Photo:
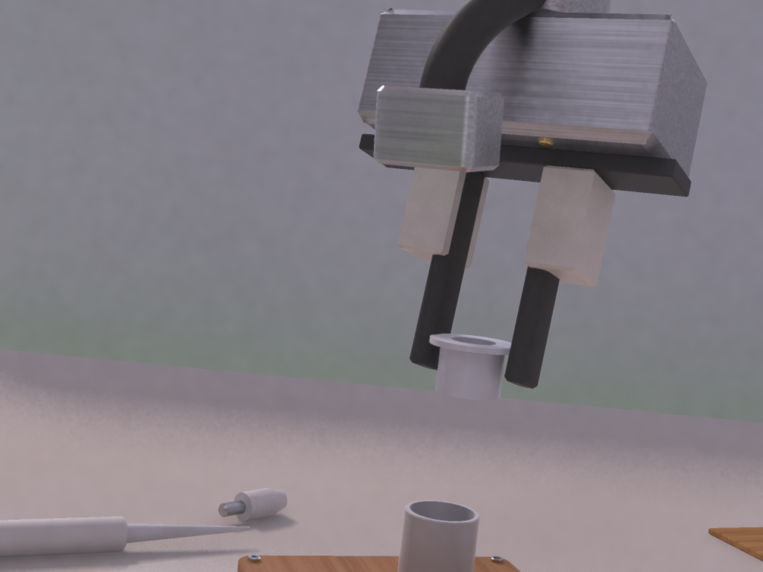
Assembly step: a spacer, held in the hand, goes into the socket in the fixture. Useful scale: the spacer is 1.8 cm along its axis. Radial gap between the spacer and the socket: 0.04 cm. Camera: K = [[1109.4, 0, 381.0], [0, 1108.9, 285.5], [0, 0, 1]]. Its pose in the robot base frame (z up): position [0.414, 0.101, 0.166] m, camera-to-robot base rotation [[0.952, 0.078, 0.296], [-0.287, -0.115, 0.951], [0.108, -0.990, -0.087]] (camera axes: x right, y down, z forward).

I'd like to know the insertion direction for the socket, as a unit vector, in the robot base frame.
[0.00, 0.00, -1.00]

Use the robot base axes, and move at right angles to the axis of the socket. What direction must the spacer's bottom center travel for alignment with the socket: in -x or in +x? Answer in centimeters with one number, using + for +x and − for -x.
-0.29

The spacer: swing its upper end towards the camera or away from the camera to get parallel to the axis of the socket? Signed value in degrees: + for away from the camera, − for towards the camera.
0

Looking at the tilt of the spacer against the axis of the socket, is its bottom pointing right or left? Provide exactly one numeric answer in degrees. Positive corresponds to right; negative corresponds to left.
0

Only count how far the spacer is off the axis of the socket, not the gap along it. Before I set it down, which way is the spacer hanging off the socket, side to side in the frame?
Right

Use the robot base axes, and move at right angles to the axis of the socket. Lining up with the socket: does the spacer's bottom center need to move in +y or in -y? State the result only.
+y

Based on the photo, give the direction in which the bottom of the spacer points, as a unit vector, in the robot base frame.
[0.00, 0.00, -1.00]

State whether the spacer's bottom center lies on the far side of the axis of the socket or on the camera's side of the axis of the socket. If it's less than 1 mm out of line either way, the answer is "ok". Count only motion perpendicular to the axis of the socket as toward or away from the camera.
camera's side

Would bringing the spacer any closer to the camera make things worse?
Yes

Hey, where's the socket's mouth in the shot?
(442, 511)

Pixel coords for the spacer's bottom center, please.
(467, 393)

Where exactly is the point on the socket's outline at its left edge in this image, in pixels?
(409, 506)

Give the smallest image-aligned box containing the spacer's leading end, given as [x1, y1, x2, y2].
[435, 386, 499, 400]

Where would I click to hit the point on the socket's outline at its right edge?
(475, 515)

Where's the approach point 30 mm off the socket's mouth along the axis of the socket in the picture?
(452, 426)

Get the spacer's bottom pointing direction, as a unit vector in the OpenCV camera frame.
[-0.11, 0.99, 0.09]

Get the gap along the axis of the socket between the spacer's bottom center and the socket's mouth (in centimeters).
4.24

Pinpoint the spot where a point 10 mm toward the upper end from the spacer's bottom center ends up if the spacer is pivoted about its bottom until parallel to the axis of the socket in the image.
(471, 364)

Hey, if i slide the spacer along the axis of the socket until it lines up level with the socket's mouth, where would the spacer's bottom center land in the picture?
(453, 514)

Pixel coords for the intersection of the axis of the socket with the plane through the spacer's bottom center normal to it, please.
(456, 390)
